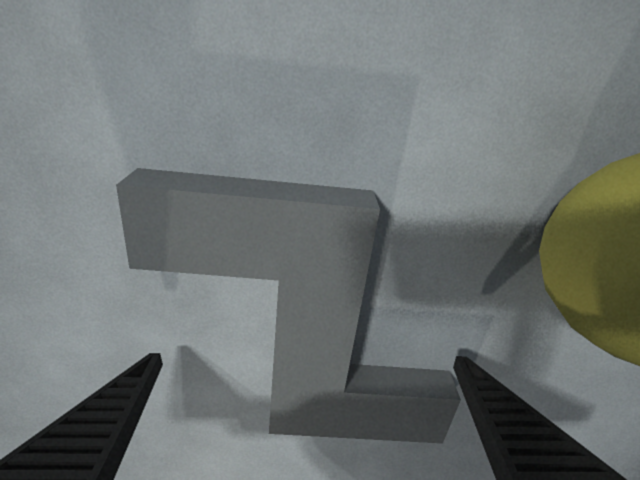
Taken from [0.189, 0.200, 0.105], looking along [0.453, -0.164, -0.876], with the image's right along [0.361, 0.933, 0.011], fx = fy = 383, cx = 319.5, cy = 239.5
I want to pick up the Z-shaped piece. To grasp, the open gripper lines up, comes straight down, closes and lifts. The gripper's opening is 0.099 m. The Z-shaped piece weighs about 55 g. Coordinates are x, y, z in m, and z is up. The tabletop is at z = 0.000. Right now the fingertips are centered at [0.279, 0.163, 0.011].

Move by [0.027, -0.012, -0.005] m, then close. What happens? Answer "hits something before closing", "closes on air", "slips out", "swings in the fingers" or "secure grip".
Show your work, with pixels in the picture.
Open fingertips: [179, 405] and [434, 407]
Their height above the table: 0.006 m
Way in: a finger hits the Z-shaped piece at [450, 418].
Answer: hits something before closing
